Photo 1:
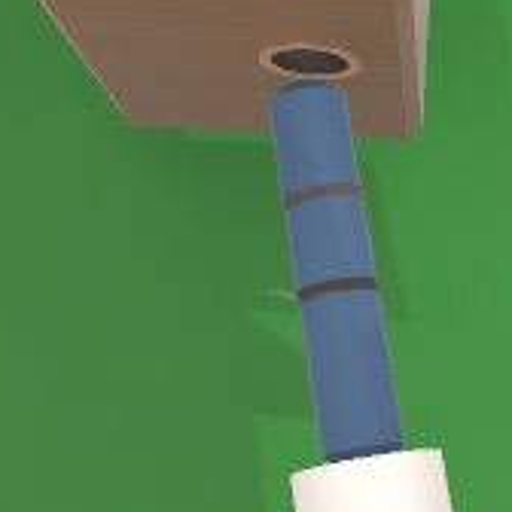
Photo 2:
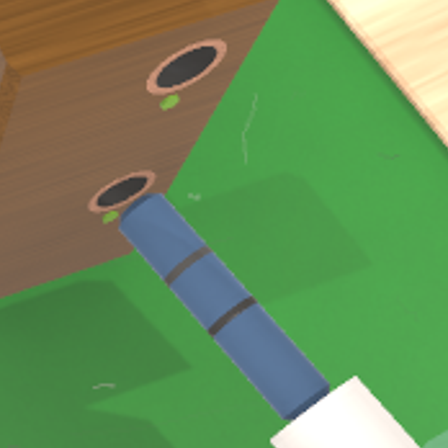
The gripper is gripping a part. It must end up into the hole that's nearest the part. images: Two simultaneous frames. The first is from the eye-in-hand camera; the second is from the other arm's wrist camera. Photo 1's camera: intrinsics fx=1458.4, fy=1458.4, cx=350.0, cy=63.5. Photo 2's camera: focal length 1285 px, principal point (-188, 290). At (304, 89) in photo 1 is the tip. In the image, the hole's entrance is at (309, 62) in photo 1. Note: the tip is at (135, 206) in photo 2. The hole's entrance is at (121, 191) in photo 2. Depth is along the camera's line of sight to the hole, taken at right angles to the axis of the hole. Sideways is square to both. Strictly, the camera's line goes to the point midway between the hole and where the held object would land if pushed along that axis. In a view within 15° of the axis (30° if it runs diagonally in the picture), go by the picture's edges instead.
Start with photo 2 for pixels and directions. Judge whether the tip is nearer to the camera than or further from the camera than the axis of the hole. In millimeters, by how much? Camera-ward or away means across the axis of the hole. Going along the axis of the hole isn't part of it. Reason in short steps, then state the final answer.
Photo 2: tip at (135, 206), hole at (121, 191)
Photo 1: tip at (304, 89), hole at (309, 62)
Let g be the gap along the axis, d the offset away from photo 2's camera, and s the offset to the right in photo 2
s ≈ 0.6 mm
In photo 2 it looks 2.2 mm out along the axis: 0.94 g + 0.34 d = 2.2
In photo 1 it looks -0.2 mm across the axis (right is positive): 0.54 d + 0.84 s = -0.2
Solving: g = 2.8 mm, d = -1.3 mm
Final answer: Nearer, 1.3 mm
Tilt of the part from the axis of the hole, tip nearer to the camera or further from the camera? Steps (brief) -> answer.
If it were straight, the part would be seen about 71° from end-on
It's seen about 77° from end-on
Its tail end leans 77 - 71 = 6° further from the camera, so its tip points nearer to the camera
Final answer: Nearer
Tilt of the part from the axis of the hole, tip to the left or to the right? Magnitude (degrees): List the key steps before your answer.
Tip at (135, 206)
30 mm back along its center line: (312, 408)
If it were straight, that would be at (259, 437)
The difference has a component of 61.0 px to the right
At about 9.56 px/mm, that's 61.0 / 9.56 = 6.4 mm
Its tail end leans asin(6.4 / 30) = 12° that way, so its tip points to the left
Final answer: Left, 12°
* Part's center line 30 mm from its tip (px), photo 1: (365, 463)
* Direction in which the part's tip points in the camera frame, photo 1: [-0.16, -0.93, 0.33]
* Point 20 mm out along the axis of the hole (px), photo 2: (200, 338)
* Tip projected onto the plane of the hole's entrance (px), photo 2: (124, 185)
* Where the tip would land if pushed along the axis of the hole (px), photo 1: (307, 56)
